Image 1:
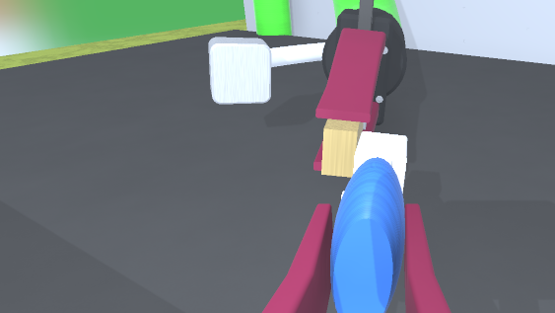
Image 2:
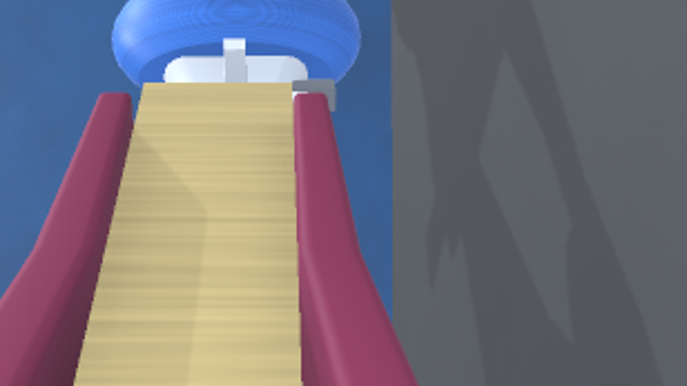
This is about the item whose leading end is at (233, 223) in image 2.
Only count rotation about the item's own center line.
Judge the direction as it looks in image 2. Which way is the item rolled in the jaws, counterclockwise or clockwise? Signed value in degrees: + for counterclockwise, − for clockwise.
6
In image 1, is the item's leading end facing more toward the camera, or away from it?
Away
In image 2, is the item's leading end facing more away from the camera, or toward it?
Toward
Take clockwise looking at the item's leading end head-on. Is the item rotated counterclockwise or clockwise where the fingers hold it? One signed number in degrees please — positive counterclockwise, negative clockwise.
6
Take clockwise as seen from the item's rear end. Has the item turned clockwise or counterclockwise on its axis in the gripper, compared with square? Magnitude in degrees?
6° clockwise
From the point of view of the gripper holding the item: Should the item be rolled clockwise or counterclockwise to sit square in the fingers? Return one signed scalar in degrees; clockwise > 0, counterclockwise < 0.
-6
